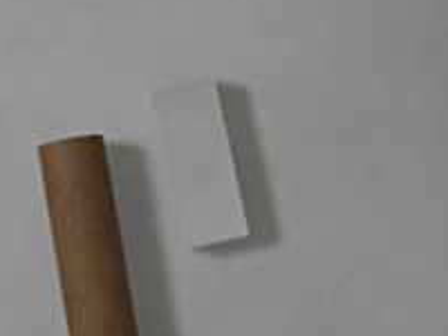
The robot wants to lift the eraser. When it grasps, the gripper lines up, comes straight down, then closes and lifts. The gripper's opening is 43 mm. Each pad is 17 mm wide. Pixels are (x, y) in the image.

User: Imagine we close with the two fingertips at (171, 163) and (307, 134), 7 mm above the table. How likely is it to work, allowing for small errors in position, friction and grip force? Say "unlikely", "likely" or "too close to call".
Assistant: too close to call
